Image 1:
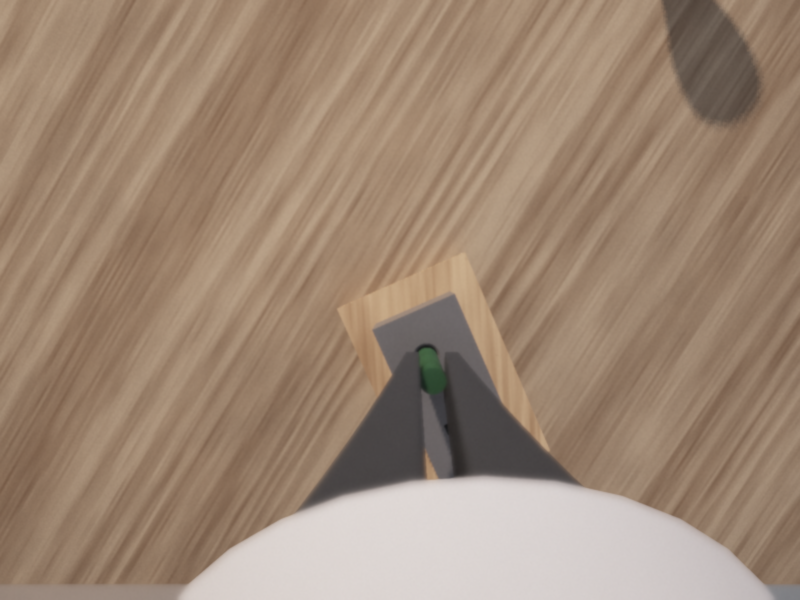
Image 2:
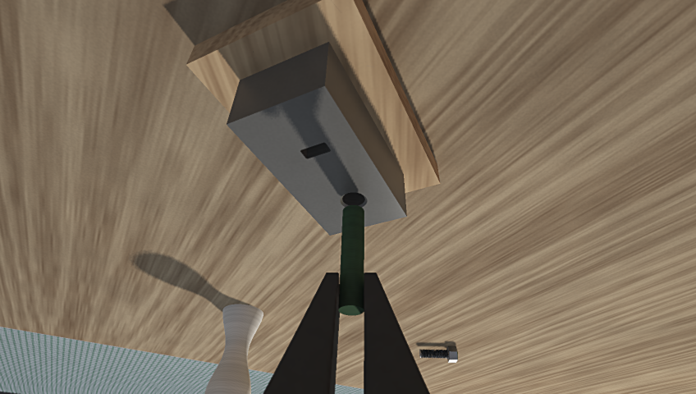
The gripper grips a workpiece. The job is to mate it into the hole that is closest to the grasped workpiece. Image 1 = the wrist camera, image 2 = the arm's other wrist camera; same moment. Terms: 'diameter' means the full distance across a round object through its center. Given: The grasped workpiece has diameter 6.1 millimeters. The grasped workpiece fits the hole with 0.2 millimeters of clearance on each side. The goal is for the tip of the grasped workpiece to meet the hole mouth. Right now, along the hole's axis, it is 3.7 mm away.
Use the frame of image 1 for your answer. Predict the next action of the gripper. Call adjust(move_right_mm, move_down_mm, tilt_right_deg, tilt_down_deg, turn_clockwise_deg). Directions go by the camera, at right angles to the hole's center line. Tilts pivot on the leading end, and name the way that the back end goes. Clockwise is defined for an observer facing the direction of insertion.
adjust(0.0, 0.1, 0, 0, 0)

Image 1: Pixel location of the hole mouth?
x=426, y=356

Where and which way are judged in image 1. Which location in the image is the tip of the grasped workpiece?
x=427, y=358

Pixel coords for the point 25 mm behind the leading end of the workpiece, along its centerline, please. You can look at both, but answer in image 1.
x=431, y=377

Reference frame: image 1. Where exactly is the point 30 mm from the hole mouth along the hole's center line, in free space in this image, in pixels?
x=432, y=379

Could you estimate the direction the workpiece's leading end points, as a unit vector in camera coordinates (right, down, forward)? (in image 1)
[0.00, -0.07, 1.00]

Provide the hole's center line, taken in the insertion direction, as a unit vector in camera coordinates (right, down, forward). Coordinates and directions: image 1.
[0.00, -0.07, 1.00]

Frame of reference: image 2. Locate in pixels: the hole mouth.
x=353, y=200

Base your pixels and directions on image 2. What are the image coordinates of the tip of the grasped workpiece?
x=353, y=211

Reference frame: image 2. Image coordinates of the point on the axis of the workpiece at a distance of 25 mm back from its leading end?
x=351, y=294

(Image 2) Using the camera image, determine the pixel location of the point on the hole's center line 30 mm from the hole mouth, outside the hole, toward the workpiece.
x=351, y=299

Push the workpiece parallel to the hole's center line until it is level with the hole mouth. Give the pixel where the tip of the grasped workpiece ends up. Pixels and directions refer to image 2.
x=353, y=201

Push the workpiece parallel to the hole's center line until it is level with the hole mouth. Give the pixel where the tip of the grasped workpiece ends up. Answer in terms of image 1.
x=426, y=356

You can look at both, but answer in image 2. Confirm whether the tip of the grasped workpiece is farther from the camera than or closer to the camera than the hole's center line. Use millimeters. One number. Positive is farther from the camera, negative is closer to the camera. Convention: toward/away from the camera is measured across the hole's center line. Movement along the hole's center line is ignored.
0.1
